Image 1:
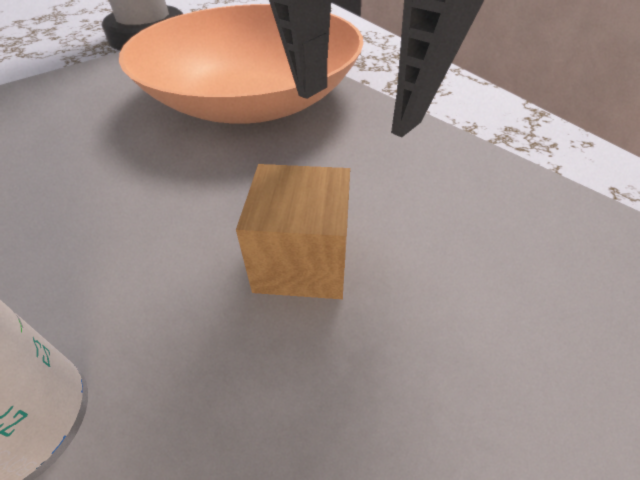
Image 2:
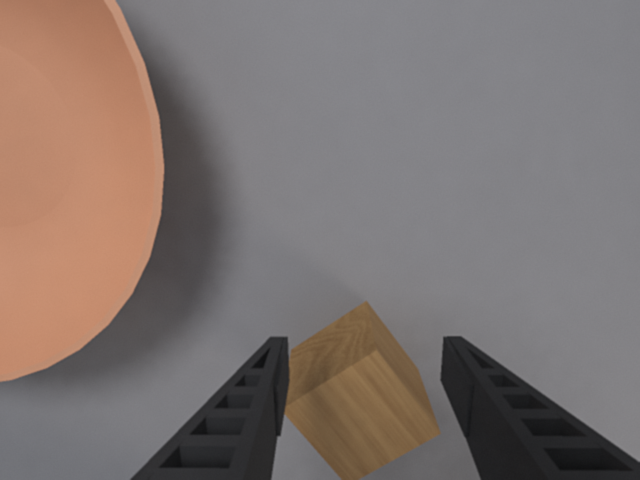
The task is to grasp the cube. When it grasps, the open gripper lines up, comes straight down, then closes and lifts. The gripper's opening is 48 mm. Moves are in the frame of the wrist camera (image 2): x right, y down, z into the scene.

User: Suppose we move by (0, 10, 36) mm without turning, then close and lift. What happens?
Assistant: It slips out as the fingers close.

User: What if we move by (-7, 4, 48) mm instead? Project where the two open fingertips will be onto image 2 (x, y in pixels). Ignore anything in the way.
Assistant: (281, 336) and (393, 335)

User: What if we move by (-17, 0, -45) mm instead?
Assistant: (190, 420) and (422, 420)

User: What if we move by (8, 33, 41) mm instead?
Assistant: (315, 409) and (432, 409)

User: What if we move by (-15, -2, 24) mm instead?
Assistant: (254, 336) and (383, 335)

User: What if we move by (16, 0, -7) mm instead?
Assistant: (342, 365) and (504, 365)

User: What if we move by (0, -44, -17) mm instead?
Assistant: (284, 218) and (459, 216)
